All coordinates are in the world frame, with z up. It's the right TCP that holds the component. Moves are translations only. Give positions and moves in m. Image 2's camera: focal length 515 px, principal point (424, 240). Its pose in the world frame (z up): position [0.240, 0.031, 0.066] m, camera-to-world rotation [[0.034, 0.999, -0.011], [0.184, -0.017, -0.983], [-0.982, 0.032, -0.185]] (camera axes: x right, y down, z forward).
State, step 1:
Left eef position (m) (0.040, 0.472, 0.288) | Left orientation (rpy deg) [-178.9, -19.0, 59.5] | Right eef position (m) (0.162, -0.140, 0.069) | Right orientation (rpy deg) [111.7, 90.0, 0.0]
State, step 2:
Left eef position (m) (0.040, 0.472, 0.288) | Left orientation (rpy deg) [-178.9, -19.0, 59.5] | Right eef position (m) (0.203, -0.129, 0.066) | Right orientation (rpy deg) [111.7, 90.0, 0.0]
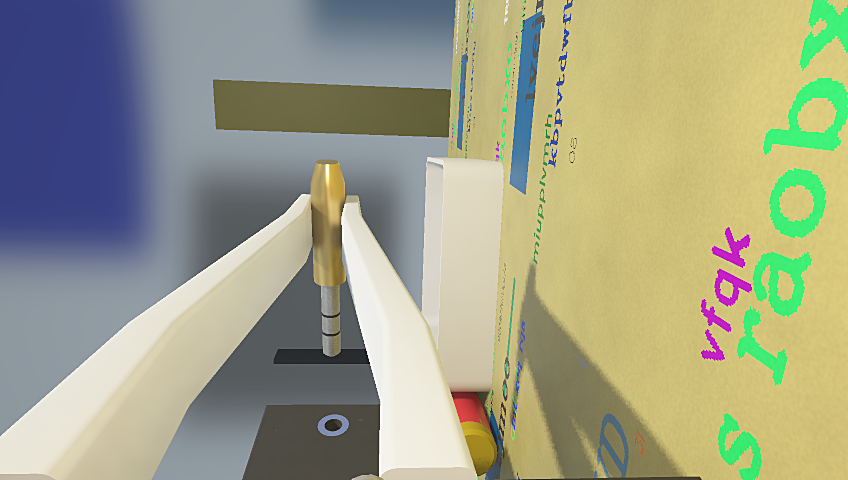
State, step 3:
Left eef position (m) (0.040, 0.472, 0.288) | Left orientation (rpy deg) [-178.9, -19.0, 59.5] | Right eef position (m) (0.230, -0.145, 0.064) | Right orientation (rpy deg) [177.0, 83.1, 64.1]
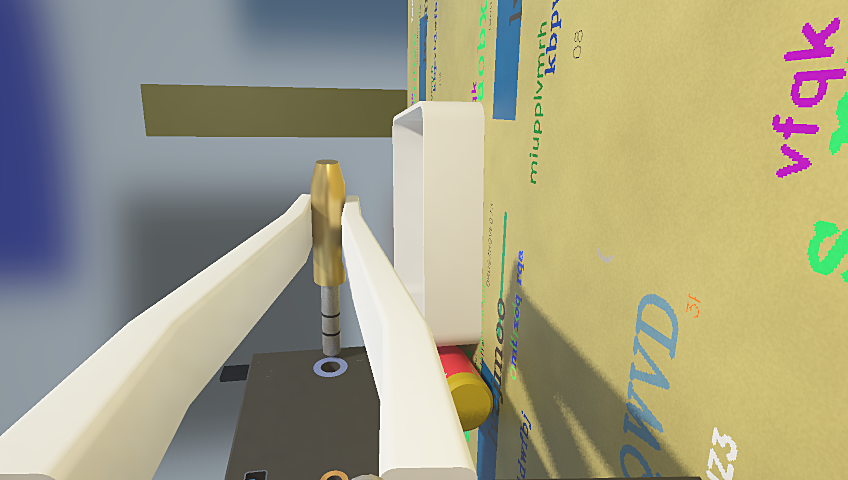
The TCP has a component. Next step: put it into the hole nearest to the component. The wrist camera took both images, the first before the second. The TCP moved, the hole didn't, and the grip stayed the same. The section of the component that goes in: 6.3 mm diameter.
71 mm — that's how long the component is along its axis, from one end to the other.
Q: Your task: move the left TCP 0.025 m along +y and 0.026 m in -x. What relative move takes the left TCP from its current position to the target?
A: (-0.026, 0.025, 0.000)

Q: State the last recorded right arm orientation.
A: [177.0, 83.1, 64.1]
